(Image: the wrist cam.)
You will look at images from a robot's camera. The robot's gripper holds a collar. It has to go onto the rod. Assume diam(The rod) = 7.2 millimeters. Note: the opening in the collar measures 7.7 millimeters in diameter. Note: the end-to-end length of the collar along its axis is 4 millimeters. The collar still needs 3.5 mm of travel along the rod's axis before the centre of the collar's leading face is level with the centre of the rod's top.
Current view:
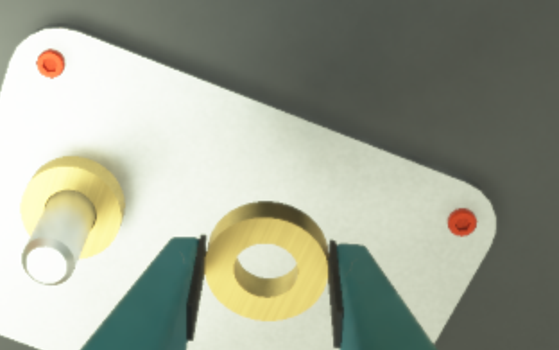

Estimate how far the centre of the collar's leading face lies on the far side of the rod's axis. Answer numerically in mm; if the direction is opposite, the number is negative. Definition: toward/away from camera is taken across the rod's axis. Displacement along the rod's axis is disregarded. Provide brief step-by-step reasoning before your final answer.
Leading end at (267, 252), rod at (46, 265)
Gap along the axis ≈ 3.5 mm
Pushed straight on, it lands at (268, 239)
Its miss has a component of 85.1 px to the near side
Scale that way ≈ 6.88 px/mm
Offset = 85.1 / 6.88 = 12.4 mm
Answer: -12.4

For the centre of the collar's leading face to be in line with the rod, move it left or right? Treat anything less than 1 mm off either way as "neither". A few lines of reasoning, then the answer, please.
Leading end at (267, 252), rod at (46, 265)
Gap along the axis ≈ 3.5 mm
Pushed straight on, it lands at (268, 239)
Its miss has a component of 207.1 px right
Scale that way ≈ 7.83 px/mm
Offset = 207.1 / 7.83 = 26.4 mm
Answer: Left

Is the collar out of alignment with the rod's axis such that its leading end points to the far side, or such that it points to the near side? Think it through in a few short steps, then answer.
If it were straight, the collar would be seen about 28° from end-on
It's seen about 33° from end-on
Its rear end leans 33 - 28 = 5° to the far side, so its leading end points to the near side
Answer: Near side
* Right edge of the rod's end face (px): (65, 270)
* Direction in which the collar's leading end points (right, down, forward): [0.14, -0.52, 0.85]
